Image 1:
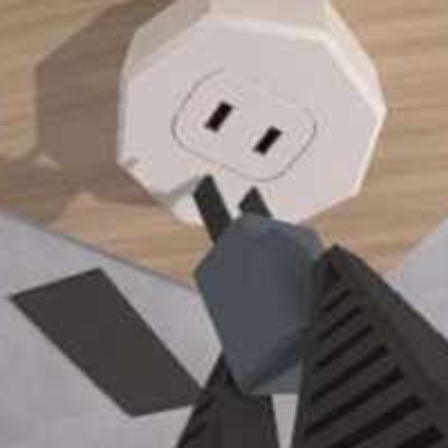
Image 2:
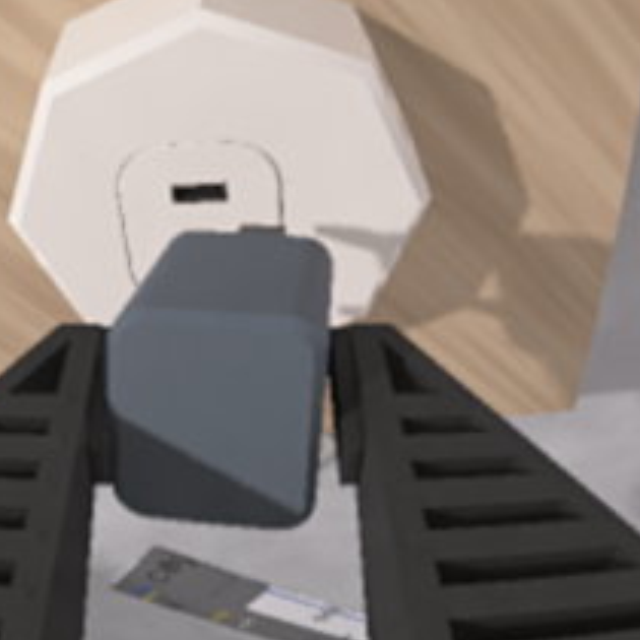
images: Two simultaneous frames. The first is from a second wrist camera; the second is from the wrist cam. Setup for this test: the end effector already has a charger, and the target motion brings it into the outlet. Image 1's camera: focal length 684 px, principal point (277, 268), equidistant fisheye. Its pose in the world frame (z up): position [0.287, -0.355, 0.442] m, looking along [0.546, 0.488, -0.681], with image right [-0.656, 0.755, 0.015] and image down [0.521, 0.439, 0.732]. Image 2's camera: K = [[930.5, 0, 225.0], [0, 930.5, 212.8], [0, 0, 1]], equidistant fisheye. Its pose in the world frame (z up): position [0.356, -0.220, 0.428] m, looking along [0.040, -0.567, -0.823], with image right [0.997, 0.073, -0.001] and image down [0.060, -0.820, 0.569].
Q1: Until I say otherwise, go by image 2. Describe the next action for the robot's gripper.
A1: Swing the charger's back end 7° right and 21° to the far side, pivoting on its tip. Twist it 4° counterclockwise, as seen from its back end. Move the charger 8.4 mm left and 1.0 mm to the far side. Then slide it straight in.
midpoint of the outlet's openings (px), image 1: (243, 129)
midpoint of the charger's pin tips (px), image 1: (224, 189)
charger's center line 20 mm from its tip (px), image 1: (256, 257)
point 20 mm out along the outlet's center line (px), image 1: (241, 186)
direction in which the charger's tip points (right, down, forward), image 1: [-0.37, -0.75, 0.55]
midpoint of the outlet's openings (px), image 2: (203, 229)
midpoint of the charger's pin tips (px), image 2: (262, 273)
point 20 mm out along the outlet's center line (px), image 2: (199, 317)
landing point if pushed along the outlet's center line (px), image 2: (259, 222)
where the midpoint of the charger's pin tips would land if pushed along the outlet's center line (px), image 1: (226, 155)
